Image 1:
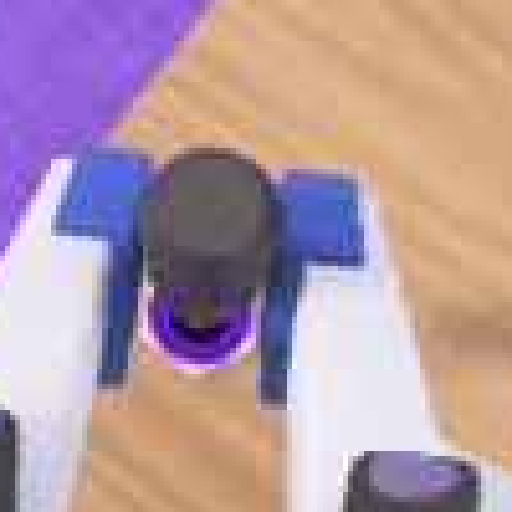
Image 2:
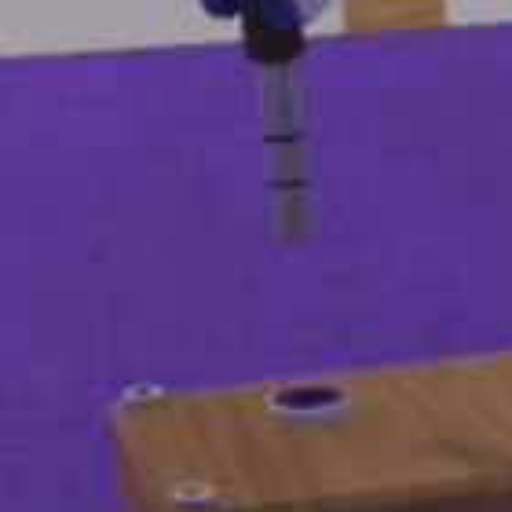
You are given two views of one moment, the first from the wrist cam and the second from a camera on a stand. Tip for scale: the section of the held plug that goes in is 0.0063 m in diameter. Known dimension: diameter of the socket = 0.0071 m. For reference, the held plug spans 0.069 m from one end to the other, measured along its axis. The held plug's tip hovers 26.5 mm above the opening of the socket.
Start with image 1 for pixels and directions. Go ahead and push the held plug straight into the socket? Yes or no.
Yes. It's lined up and straight, so push it straight in.
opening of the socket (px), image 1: (200, 312)
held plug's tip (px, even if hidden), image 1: (202, 294)
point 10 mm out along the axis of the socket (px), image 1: (201, 306)
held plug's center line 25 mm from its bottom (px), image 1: (205, 271)
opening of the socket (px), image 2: (308, 397)
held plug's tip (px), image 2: (293, 238)
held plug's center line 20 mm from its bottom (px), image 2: (281, 116)
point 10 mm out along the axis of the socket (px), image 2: (302, 337)
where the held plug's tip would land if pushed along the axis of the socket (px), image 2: (308, 397)
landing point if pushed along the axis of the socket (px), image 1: (200, 313)
